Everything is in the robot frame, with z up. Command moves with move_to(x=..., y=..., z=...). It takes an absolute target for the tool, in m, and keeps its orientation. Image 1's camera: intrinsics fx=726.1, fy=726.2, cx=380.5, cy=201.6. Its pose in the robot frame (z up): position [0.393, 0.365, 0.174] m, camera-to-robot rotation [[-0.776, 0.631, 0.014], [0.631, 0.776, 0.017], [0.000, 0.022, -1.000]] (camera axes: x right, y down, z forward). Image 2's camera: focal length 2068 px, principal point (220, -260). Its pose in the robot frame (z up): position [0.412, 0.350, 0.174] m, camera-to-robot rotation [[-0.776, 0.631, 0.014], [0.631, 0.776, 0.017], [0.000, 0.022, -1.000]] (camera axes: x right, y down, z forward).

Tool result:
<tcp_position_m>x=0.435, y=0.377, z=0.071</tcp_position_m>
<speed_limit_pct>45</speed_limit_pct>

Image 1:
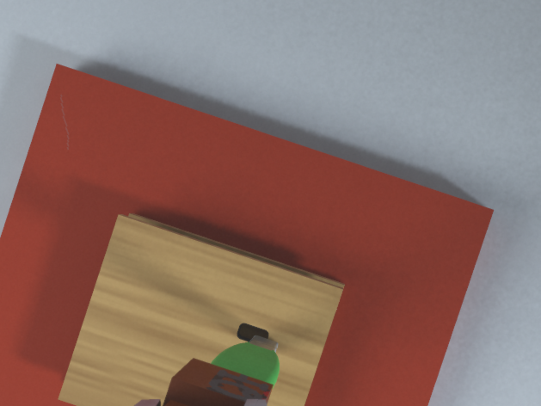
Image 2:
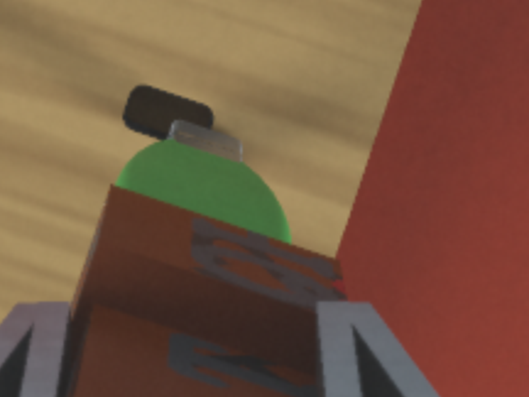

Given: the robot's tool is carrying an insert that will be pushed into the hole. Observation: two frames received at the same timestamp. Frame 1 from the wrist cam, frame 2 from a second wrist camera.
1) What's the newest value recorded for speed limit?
45%
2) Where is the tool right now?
x=0.435, y=0.377, z=0.071
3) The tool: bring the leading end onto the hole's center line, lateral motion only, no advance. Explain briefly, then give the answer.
Now at x=0.435, y=0.377, z=0.071
Move by x=0.001, y=-0.003, z=0.000
x: 0.435 + 0.001 = 0.436
y: 0.377 - 0.003 = 0.374
z: 0.071 + 0.000 = 0.071
=> move_to(x=0.436, y=0.374, z=0.071)
